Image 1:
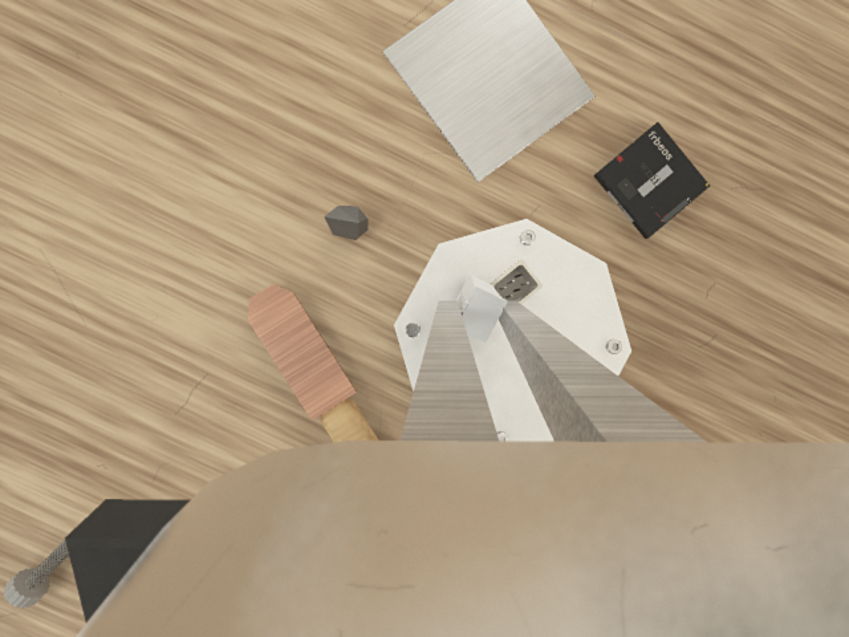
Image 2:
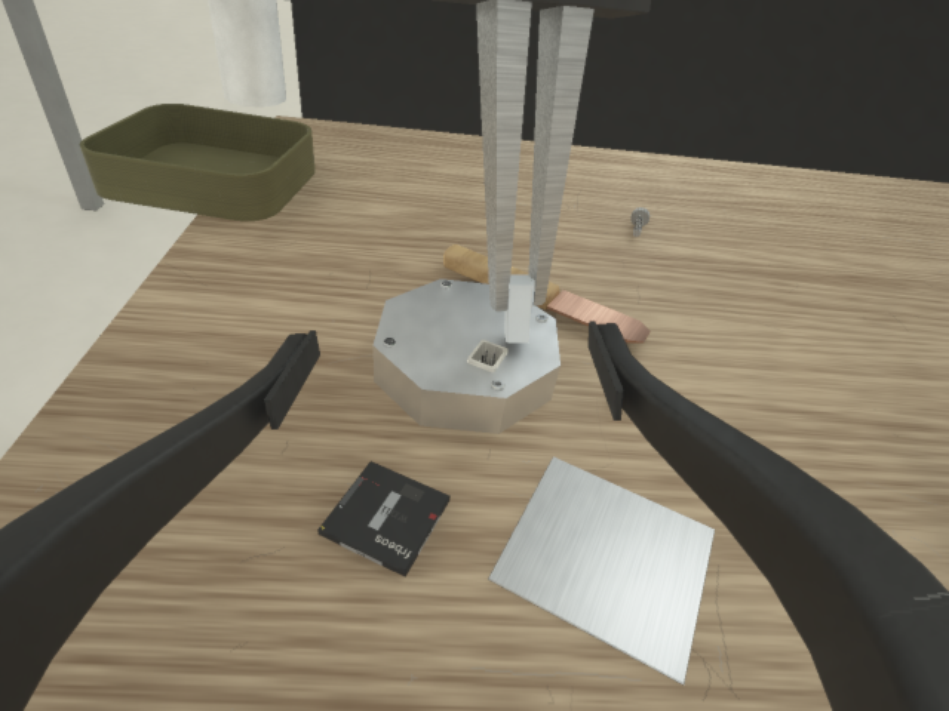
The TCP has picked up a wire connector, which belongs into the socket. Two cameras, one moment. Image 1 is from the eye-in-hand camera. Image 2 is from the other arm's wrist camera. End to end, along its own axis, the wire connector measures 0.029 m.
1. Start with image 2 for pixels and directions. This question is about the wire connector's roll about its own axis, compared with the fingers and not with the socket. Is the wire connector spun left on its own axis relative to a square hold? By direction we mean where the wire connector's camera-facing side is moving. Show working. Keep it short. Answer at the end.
Across its tip, its midline runs from (505, 337) to (527, 337)
Square in the fingers, that would run from (506, 339) to (525, 335)
So it's rolled about 25° left
Final answer: yes

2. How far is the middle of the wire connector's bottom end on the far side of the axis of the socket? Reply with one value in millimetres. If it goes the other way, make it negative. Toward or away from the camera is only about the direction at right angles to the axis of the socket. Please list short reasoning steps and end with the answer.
Image 2: tip at (516, 337), socket at (488, 353)
Image 1: tip at (473, 296), socket at (516, 285)
Let g be the gap along the axis, d the offset away from image 2's camera, and s the offset to the right in image 2
s ≈ 11.9 mm
In image 2 it looks 10.1 mm out along the axis: 0.77 g + 0.64 d - 0.02 s = 10.1
In image 1 it looks -16.8 mm out along the axis: 0.24 g - 0.77 d - 0.58 s = -16.8
Solving: g = 2.2 mm, d = 13.5 mm
Final answer: +13.5

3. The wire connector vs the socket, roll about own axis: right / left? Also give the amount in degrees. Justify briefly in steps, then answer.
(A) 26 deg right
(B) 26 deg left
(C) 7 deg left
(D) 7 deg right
Across its tip, its midline runs from (505, 337) to (527, 337)
Matched to the socket, that would run from (505, 335) to (526, 339)
So it's rolled about 26° right
Final answer: A

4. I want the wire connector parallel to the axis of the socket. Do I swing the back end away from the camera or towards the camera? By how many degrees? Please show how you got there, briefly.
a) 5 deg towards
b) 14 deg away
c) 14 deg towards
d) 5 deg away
Tip at (516, 337)
20 mm back along its center line: (518, 298)
If it were straight, that would be at (522, 304)
The difference has a component of 6.0 px away from the camera
At about 1.2 px/mm, that's 6.0 / 1.2 = 5.0 mm
Its back end leans asin(5.0 / 20) = 14° that way, so its tip points towards the camera
Final answer: c

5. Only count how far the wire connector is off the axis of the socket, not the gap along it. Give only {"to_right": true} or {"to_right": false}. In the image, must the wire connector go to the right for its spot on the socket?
{"to_right": false}

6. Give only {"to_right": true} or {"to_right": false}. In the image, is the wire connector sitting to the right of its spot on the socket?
{"to_right": true}

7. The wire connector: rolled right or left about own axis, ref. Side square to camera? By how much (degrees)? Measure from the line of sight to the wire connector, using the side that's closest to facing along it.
7 deg right

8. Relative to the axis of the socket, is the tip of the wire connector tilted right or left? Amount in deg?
6 deg right

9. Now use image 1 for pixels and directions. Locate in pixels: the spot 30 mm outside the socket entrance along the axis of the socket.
(537, 278)

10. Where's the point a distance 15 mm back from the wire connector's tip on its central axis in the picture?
(477, 305)

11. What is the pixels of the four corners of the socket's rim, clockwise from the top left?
(492, 286), (521, 263), (539, 285), (510, 308)

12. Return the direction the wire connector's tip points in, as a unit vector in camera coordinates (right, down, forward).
[0.01, -0.26, 0.96]

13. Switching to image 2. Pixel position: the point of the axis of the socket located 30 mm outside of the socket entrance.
(496, 302)

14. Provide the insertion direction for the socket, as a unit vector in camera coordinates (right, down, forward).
[-0.10, 0.76, 0.65]

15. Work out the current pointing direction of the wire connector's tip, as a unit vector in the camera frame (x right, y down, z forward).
[-0.02, 0.90, 0.43]

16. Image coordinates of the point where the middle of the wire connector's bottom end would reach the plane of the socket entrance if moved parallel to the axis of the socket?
(515, 340)

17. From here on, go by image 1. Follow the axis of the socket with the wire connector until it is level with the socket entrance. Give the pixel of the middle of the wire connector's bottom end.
(472, 296)

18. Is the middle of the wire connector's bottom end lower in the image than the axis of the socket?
yes

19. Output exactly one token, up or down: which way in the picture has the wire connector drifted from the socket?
down
